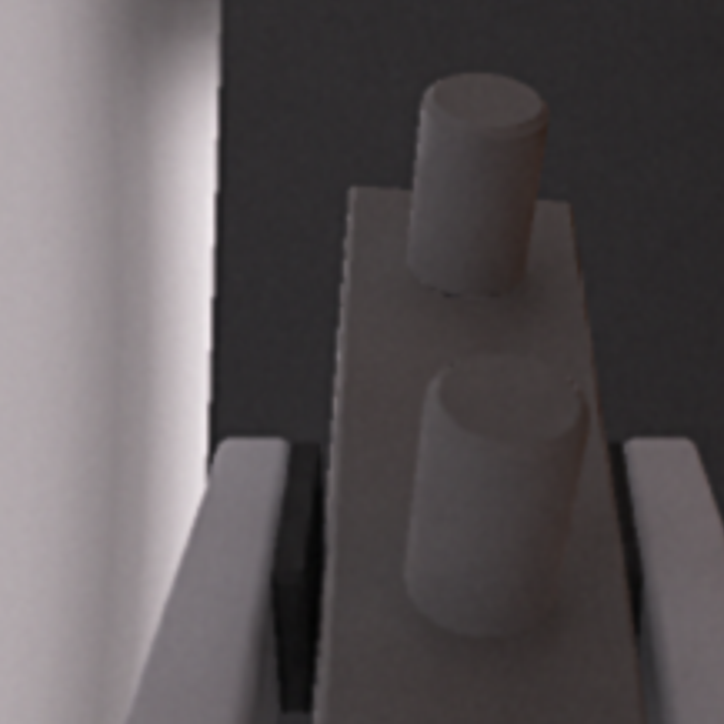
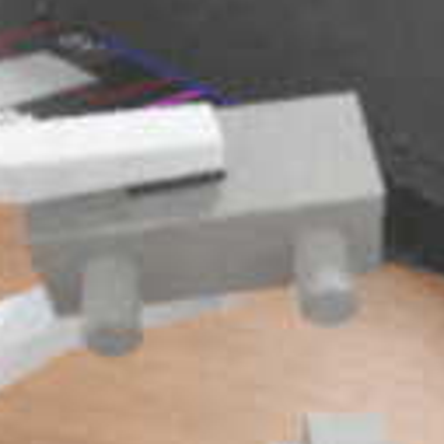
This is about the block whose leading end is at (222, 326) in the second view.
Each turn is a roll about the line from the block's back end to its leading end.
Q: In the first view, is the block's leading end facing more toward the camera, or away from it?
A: toward

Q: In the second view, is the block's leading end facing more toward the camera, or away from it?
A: toward

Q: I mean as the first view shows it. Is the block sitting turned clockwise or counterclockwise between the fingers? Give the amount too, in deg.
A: counterclockwise, 1°
